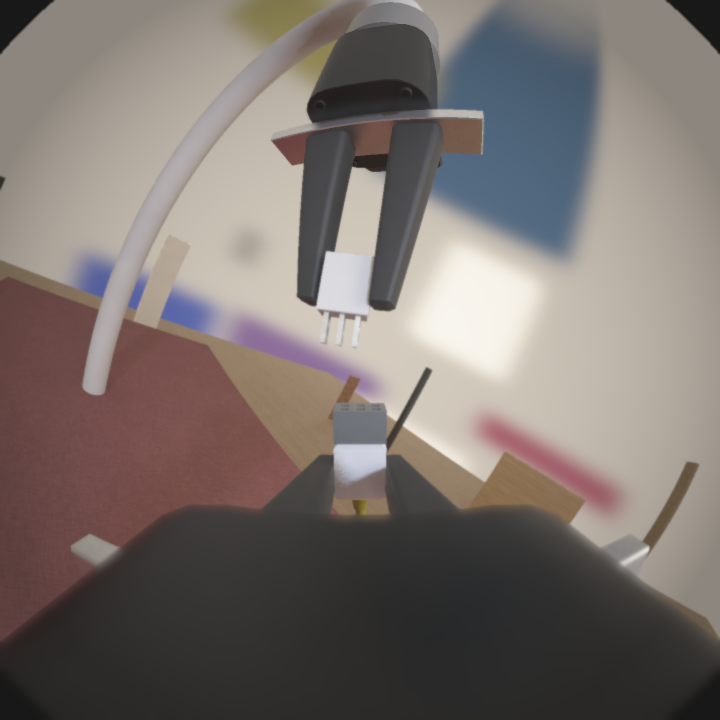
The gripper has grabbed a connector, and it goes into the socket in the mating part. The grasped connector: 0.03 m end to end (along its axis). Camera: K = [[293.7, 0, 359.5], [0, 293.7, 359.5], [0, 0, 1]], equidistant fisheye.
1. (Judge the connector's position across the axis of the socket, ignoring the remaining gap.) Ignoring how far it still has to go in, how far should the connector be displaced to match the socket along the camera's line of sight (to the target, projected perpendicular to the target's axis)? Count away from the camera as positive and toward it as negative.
-2.1 mm

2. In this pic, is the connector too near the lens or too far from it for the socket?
Too far

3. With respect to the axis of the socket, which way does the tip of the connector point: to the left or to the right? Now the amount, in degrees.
left, 8 degrees

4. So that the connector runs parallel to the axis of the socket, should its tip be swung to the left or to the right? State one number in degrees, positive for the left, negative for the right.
-8

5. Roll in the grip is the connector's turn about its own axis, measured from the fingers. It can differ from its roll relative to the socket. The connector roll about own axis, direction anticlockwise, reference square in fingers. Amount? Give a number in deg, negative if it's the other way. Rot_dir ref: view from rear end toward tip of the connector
16

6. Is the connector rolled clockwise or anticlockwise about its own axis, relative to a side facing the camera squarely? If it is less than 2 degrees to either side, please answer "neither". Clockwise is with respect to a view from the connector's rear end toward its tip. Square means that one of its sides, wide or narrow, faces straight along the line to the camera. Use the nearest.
clockwise

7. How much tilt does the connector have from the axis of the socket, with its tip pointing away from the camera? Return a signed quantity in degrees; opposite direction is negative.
-6

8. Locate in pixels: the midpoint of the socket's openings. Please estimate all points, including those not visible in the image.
[360, 407]

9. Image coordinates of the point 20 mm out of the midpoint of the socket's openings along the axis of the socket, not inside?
[360, 345]

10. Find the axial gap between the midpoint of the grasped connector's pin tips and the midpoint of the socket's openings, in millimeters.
19.9 mm

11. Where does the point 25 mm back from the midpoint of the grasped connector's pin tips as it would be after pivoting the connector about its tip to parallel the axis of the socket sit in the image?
[339, 269]

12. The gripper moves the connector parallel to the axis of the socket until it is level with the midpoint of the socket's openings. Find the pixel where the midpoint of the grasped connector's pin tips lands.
[339, 405]
